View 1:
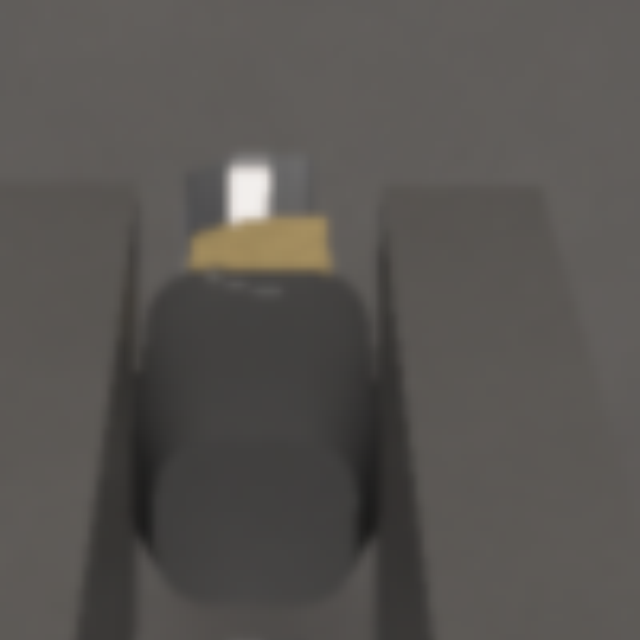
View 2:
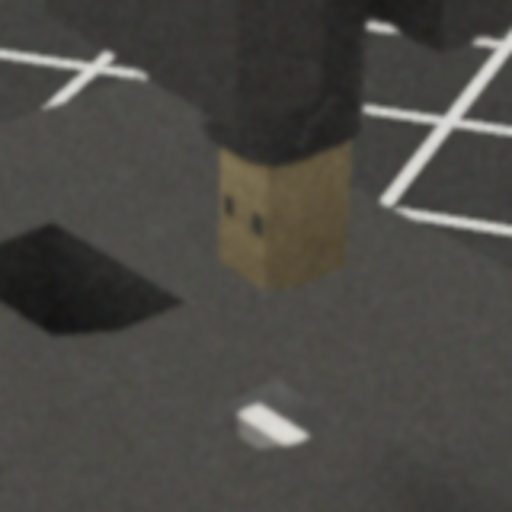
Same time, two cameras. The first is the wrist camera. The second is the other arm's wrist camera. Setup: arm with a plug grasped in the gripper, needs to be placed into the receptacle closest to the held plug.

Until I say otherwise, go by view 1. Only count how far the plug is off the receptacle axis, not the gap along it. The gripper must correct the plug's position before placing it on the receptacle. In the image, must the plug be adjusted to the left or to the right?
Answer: To the left
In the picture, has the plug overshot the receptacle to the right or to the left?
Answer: It has overshot to the right.
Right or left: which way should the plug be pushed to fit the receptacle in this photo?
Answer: It should be pushed to the left.
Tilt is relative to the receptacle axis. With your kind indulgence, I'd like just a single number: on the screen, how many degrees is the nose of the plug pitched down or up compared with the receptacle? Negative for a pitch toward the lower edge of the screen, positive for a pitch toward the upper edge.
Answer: +4.5°
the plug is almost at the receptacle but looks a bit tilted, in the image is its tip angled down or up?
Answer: its tip is angled up.
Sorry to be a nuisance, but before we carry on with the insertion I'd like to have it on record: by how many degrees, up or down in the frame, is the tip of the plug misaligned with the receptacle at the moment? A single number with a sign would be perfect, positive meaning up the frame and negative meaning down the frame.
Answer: +4.5°
